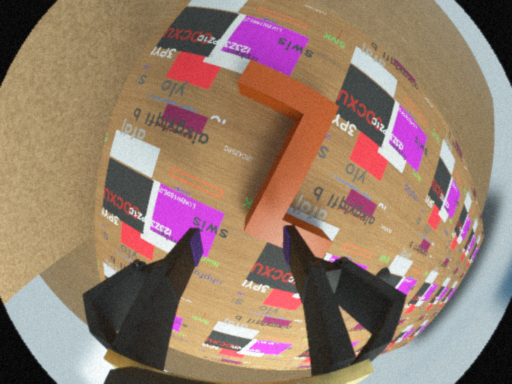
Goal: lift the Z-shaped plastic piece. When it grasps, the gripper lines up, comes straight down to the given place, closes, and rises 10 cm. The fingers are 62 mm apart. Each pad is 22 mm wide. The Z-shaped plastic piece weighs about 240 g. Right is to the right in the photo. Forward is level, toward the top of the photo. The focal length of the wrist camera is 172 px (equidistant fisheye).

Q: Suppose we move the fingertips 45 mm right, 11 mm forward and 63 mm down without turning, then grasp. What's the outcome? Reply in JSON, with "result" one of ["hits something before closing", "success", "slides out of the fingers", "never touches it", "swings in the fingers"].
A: {"result": "hits something before closing"}
